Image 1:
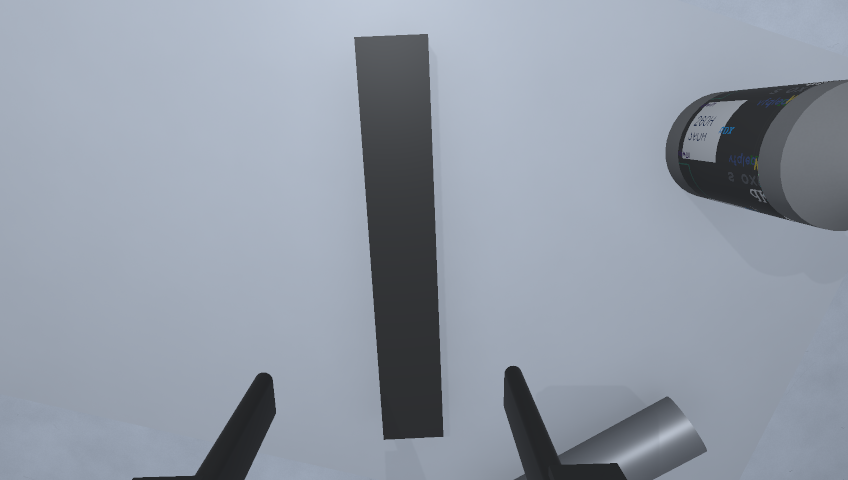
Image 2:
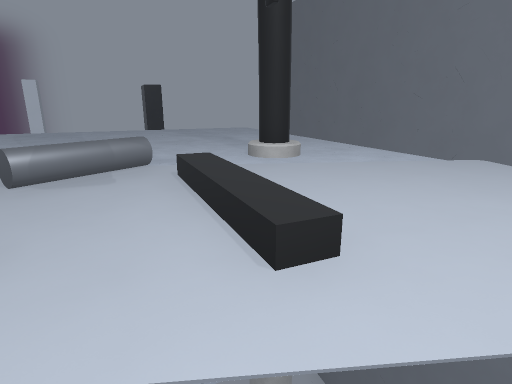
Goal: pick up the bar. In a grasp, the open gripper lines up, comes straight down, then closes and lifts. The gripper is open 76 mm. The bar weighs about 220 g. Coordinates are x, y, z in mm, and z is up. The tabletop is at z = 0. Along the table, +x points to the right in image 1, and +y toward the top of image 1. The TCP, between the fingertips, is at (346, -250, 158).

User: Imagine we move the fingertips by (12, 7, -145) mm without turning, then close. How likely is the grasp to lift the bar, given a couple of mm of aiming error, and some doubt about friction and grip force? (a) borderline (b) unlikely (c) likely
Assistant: c

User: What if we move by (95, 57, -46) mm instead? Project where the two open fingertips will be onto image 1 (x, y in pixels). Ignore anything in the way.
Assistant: (534, 200) and (722, 196)

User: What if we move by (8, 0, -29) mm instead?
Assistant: (315, 352) and (509, 347)

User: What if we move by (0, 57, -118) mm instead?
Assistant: (328, 180) and (468, 177)

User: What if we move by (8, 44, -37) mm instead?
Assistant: (313, 237) and (510, 233)
